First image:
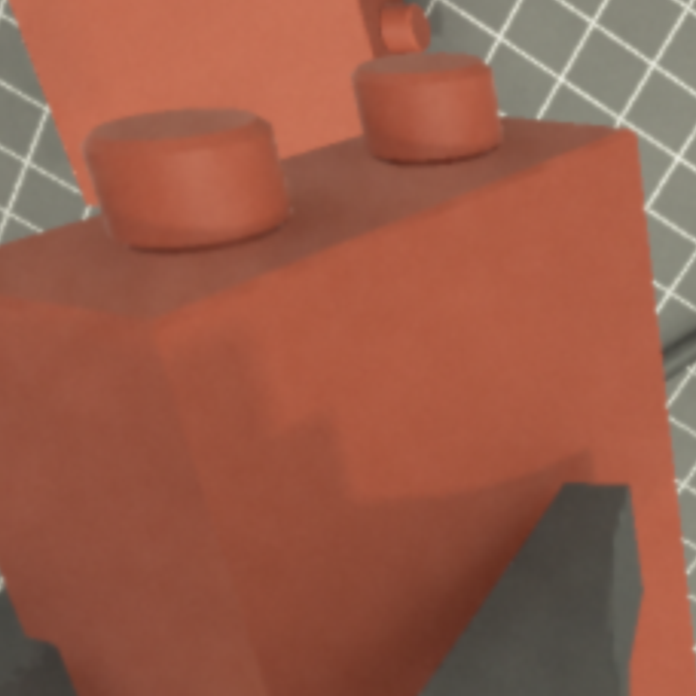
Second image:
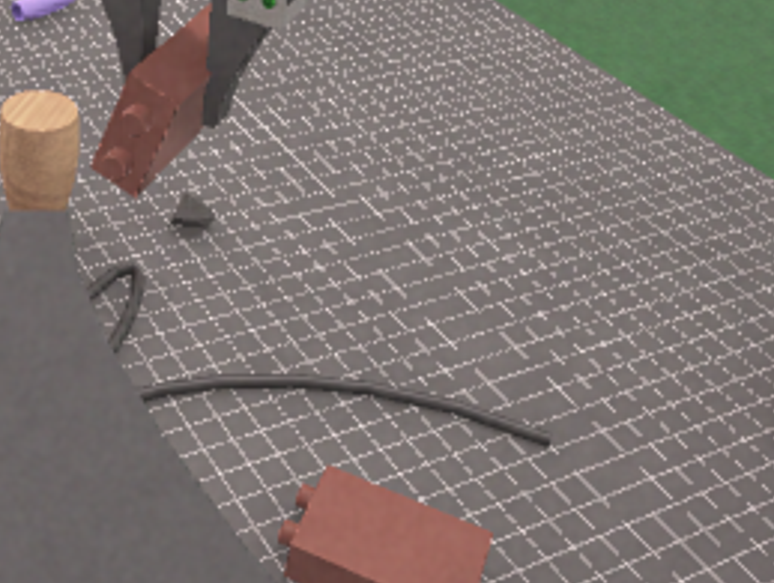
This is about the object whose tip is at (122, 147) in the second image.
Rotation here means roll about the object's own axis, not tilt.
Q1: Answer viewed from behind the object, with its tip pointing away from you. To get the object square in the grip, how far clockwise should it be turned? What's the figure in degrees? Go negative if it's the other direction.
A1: 17
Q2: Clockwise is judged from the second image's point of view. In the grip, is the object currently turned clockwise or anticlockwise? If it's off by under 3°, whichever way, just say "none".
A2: Clockwise
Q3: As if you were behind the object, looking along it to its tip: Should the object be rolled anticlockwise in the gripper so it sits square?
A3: No
